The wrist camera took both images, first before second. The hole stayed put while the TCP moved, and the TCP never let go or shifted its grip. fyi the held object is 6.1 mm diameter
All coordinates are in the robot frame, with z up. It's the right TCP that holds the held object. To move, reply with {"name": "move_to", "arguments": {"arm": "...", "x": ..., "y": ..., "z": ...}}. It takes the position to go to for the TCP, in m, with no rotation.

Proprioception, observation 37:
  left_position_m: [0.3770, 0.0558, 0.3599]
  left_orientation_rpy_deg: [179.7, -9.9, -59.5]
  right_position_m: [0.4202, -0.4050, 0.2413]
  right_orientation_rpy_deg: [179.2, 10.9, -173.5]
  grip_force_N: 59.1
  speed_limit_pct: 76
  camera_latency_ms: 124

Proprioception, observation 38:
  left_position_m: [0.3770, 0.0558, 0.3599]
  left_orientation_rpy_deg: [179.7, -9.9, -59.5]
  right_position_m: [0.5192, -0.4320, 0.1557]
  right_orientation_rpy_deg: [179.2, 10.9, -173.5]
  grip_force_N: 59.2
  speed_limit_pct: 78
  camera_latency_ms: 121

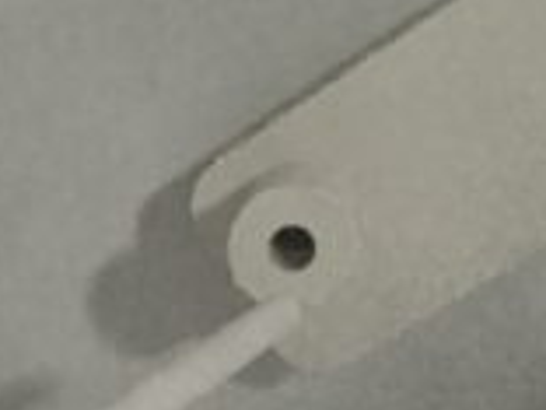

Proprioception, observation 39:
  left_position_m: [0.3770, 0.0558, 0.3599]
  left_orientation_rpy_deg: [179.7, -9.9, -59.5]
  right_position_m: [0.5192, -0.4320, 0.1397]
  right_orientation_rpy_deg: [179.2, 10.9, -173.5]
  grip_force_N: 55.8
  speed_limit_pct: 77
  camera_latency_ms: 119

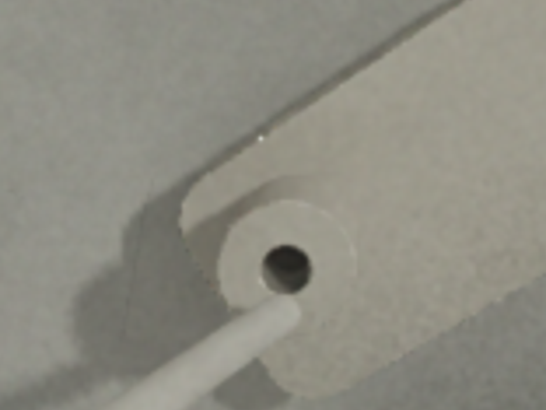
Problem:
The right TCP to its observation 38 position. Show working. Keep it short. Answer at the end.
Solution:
Now at [0.5192, -0.4320, 0.1397]
Move by [0.0000, 0.0000, 0.0160]
x: 0.5192 + 0.0000 = 0.5192
y: -0.4320 + 0.0000 = -0.4320
z: 0.1397 + 0.0160 = 0.1557
Final answer: {"name": "move_to", "arguments": {"arm": "right", "x": 0.5192, "y": -0.4320, "z": 0.1557}}
